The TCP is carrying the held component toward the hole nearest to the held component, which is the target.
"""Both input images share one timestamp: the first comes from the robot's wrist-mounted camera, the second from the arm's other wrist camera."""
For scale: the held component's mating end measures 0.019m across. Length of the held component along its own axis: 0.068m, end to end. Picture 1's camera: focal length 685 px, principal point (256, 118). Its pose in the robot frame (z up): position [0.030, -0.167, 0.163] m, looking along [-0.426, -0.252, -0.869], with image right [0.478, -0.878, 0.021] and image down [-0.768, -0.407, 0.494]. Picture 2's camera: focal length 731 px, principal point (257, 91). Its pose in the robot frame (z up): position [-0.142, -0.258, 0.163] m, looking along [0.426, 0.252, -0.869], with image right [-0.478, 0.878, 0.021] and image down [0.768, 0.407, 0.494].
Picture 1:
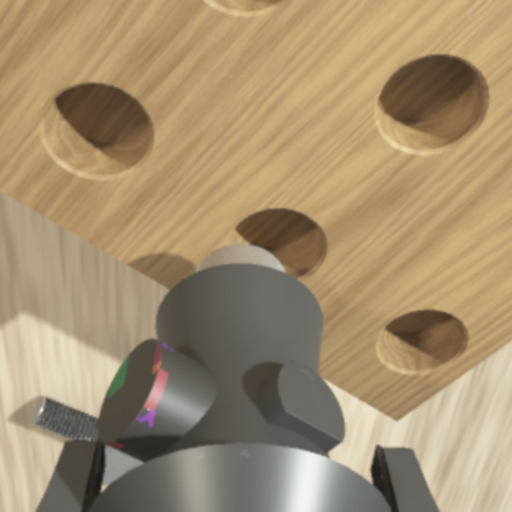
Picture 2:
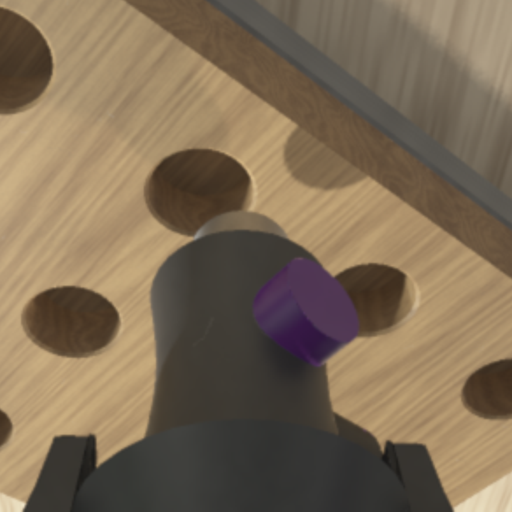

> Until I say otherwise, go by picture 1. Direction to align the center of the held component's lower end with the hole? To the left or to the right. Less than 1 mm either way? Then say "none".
right

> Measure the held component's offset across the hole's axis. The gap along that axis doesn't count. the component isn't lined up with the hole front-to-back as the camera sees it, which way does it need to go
back, away from the camera

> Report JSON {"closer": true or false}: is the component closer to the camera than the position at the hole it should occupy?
{"closer": true}

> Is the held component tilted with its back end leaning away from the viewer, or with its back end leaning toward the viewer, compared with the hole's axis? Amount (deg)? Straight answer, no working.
0.0 degrees

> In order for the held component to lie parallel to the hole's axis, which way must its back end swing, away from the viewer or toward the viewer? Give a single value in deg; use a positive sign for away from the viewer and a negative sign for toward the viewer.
0.0
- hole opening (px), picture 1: (276, 249)
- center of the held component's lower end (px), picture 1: (239, 277)
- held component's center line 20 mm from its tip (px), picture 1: (239, 354)
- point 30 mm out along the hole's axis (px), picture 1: (283, 354)
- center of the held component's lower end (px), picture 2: (241, 247)
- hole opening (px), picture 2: (200, 194)
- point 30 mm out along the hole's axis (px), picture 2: (192, 303)
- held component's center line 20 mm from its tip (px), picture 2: (241, 328)
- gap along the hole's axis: 13 mm
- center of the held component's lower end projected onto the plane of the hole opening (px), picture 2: (241, 206)
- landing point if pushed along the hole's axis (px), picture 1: (239, 238)

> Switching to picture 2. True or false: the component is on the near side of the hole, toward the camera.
False

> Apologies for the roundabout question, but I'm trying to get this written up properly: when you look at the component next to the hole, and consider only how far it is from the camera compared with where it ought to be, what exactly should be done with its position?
Move it closer to the camera
